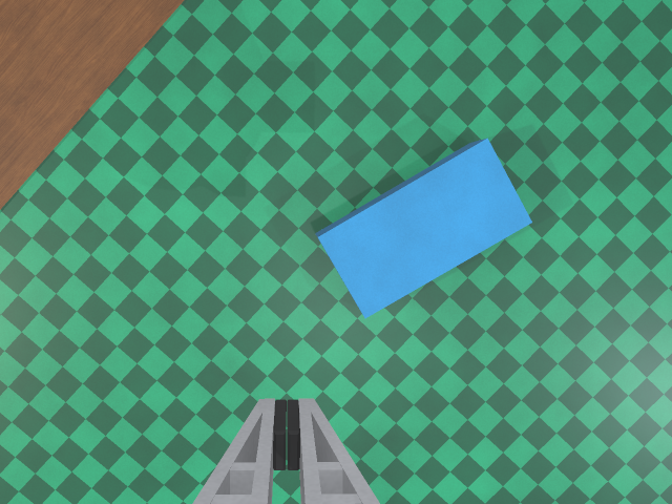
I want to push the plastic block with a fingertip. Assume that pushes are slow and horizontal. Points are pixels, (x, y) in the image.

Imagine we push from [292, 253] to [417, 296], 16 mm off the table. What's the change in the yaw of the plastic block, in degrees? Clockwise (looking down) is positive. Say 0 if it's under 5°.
-32
